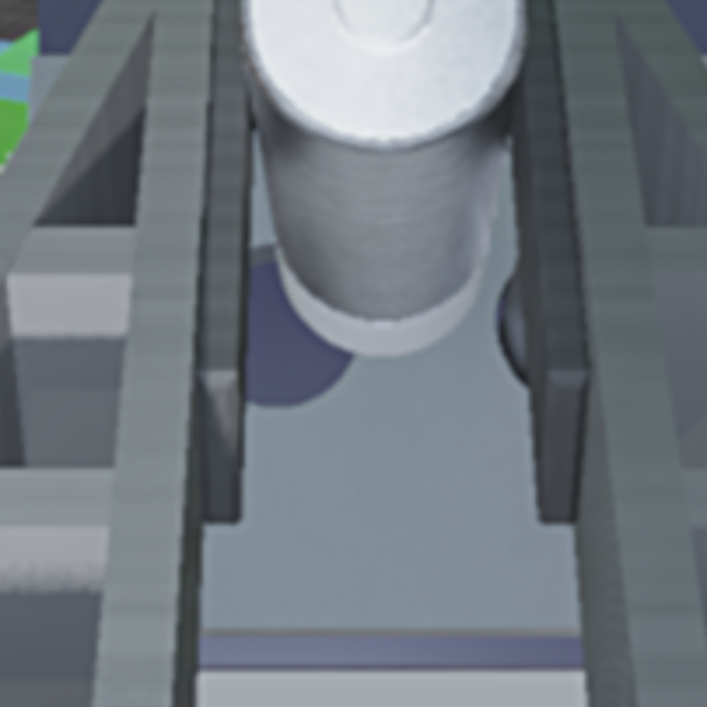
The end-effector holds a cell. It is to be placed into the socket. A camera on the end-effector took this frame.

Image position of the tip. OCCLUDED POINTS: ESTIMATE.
[382, 251]
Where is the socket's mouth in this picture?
[278, 324]
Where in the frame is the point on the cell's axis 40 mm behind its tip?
[383, 36]
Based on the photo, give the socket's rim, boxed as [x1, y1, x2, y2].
[196, 243, 359, 407]
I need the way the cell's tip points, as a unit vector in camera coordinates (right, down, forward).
[0.02, 0.40, 0.92]
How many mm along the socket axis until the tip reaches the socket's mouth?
Unclear from nearly end-on: about 36 to 56 mm. A side view would settle it.
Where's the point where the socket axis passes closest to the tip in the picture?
[261, 104]
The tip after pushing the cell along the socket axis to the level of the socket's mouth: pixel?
[368, 438]
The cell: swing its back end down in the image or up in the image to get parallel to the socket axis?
Up
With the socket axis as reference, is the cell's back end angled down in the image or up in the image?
Down
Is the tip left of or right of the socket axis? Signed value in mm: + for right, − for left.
+6.2
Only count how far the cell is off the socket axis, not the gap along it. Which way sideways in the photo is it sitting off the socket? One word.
right
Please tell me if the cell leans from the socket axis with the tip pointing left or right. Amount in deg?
Right, 1.0°
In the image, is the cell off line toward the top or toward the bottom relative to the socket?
Toward the bottom
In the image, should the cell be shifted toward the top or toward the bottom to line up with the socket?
Toward the top
